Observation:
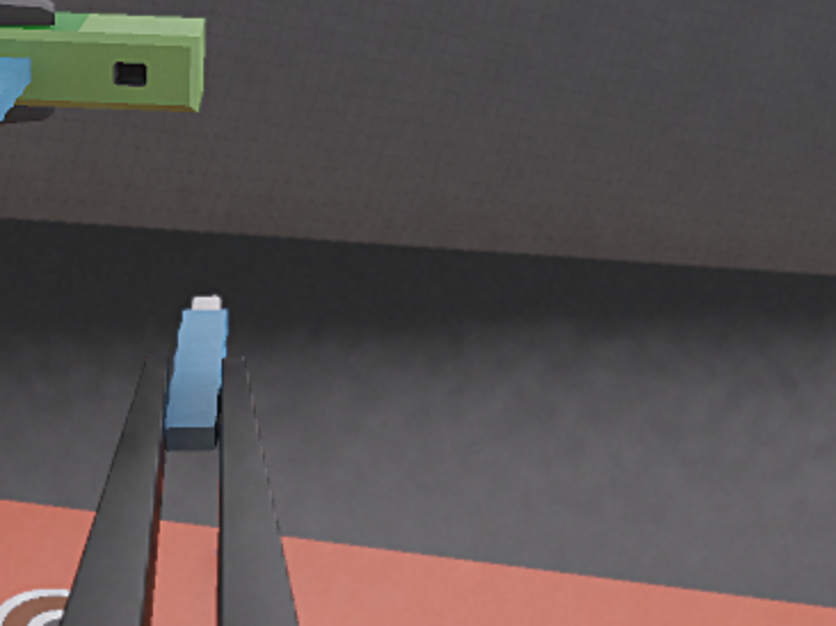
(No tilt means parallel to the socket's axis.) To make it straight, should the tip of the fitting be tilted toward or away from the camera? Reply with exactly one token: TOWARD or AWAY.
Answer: AWAY

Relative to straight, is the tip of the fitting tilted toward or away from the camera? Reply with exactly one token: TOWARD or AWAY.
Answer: TOWARD

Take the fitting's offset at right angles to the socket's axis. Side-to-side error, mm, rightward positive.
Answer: 19.5 mm

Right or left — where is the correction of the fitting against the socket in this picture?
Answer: Left

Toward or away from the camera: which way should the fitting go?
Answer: Toward the camera

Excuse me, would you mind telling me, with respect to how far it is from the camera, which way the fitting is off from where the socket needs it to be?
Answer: Too far from the camera

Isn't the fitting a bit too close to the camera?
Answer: No
